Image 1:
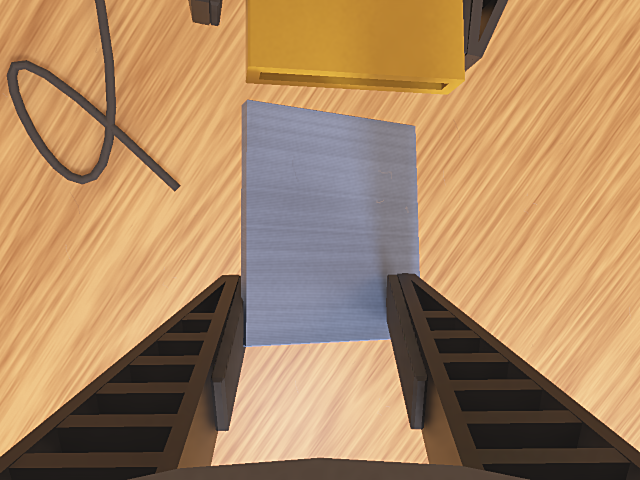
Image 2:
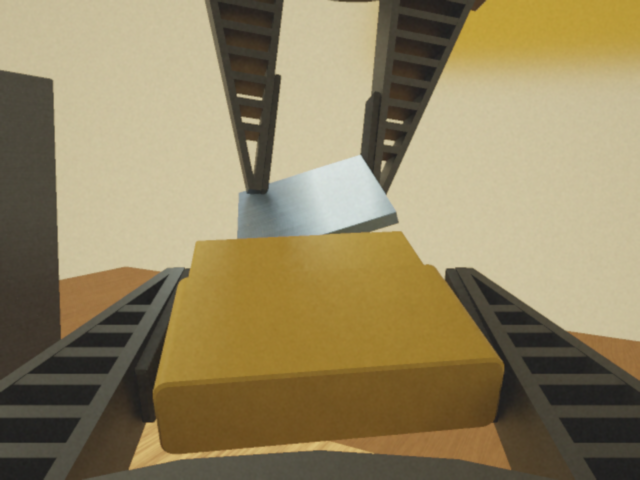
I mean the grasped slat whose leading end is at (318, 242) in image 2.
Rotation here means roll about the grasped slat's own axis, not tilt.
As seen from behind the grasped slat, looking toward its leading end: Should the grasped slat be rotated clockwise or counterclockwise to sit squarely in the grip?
counterclockwise

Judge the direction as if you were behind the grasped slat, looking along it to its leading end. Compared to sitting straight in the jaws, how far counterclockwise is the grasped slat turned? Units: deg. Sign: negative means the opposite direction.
-26

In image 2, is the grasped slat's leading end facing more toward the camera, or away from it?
toward
